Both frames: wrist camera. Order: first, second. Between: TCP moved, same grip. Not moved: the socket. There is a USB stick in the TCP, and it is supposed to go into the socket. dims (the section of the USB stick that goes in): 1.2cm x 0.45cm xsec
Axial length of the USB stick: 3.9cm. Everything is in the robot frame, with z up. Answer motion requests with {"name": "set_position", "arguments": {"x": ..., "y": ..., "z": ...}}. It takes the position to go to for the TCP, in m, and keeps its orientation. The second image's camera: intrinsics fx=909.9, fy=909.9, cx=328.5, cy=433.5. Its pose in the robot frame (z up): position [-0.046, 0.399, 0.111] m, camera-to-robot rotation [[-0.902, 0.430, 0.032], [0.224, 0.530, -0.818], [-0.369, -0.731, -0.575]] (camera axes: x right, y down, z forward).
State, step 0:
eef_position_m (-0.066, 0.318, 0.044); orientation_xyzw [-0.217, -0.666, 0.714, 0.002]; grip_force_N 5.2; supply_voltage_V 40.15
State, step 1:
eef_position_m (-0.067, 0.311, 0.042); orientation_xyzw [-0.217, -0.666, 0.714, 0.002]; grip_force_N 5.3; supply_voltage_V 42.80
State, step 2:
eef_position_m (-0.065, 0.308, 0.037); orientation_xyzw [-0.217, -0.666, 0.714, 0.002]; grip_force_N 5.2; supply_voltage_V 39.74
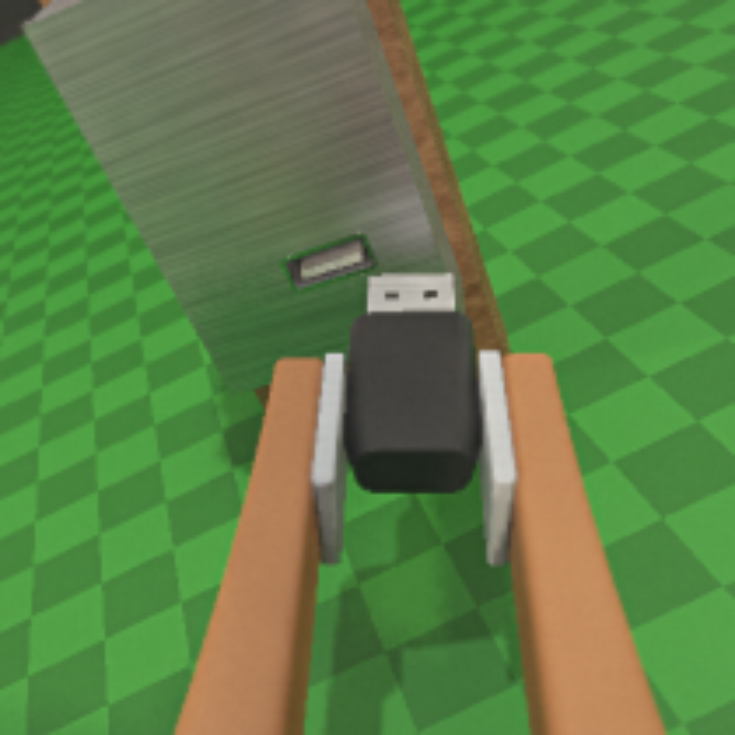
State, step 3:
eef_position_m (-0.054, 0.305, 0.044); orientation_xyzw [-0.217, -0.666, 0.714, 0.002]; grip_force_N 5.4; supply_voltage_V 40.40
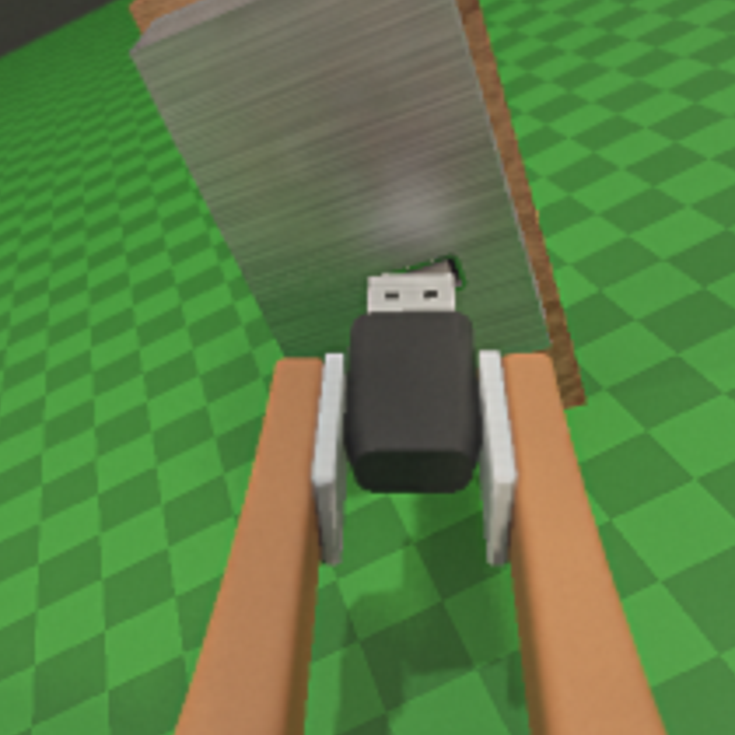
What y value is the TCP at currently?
0.305
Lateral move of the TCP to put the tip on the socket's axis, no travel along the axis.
{"name": "set_position", "arguments": {"x": -0.054, "y": 0.305, "z": 0.041}}
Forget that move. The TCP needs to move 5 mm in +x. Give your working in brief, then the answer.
Now at (-0.054, 0.305, 0.044)
Move by (0.005, 0.000, 0.000)
x: -0.054 + 0.005 = -0.049
y: 0.305 + 0.000 = 0.305
z: 0.044 + 0.000 = 0.044
Answer: {"name": "set_position", "arguments": {"x": -0.049, "y": 0.305, "z": 0.044}}
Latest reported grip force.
5.4 N
